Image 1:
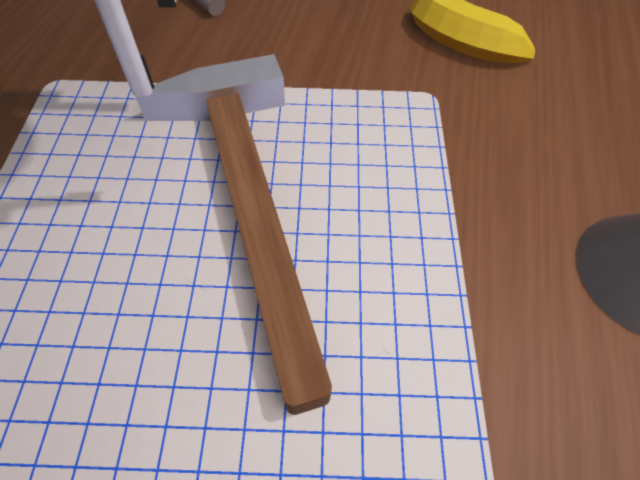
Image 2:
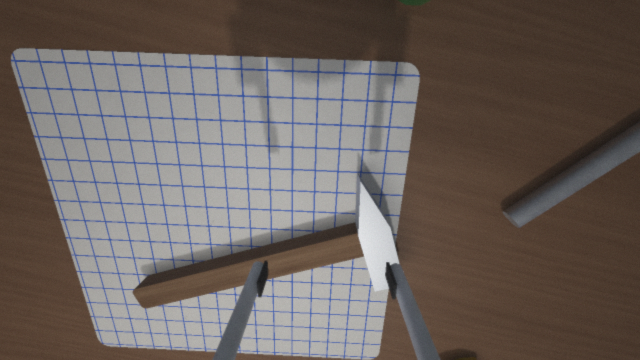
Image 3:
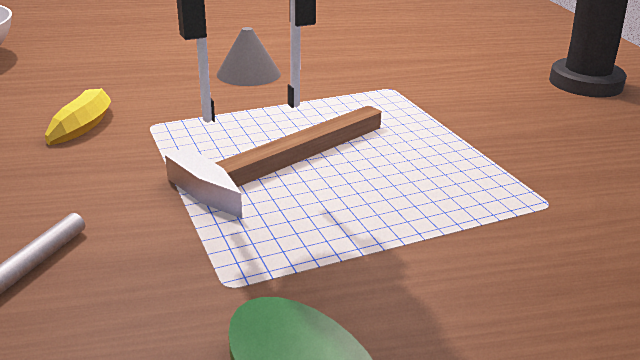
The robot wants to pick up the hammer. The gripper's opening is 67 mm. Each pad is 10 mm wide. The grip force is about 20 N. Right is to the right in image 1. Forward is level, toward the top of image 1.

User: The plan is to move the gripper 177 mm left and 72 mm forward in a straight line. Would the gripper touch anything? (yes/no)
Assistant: no
